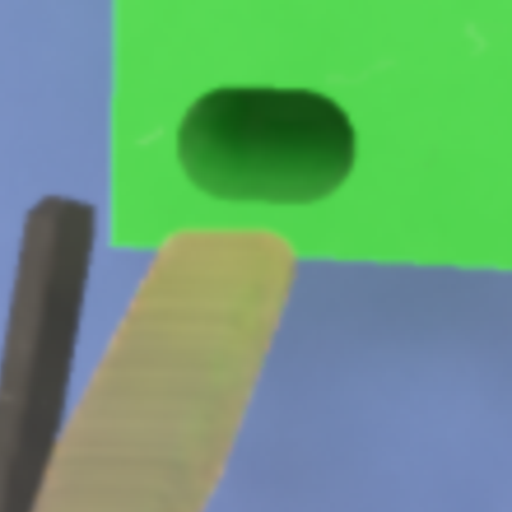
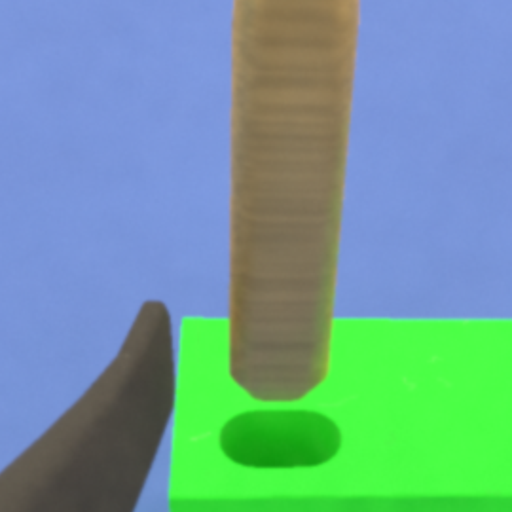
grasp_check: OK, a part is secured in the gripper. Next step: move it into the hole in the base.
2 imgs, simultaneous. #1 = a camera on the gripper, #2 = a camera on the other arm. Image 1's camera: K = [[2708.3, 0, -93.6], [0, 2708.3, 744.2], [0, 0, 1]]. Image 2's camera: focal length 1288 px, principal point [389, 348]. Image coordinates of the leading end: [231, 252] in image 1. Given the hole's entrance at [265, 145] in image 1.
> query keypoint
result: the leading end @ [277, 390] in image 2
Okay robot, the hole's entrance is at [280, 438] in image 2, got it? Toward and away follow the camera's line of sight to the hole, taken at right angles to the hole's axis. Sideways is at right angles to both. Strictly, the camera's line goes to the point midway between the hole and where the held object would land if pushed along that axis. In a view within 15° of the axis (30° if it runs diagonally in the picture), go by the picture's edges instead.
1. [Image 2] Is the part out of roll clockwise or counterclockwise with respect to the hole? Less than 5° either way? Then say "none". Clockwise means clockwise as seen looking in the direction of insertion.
none
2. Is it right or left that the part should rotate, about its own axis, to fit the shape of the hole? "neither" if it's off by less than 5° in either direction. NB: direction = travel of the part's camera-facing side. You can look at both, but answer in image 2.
neither
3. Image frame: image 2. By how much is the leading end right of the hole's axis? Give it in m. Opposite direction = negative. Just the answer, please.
0.000
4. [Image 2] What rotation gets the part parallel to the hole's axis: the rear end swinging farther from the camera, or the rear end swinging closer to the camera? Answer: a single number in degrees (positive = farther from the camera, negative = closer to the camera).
1
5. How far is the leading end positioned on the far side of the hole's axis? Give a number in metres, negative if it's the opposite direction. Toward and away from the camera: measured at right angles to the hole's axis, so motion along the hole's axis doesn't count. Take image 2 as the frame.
-0.006
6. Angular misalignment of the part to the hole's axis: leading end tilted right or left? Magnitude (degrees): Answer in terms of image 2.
2° left
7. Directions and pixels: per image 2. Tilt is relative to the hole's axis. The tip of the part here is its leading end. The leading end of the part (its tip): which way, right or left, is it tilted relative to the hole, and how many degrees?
Left, 2°
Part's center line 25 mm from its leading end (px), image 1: [193, 338]
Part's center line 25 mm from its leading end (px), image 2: [284, 245]
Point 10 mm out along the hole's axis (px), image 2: [281, 389]
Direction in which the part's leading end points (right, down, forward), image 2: [-0.09, 0.72, 0.69]
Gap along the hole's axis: 0.016 m
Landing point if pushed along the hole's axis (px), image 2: [276, 470]
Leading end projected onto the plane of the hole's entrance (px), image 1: [257, 208]
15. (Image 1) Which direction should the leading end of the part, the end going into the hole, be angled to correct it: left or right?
right
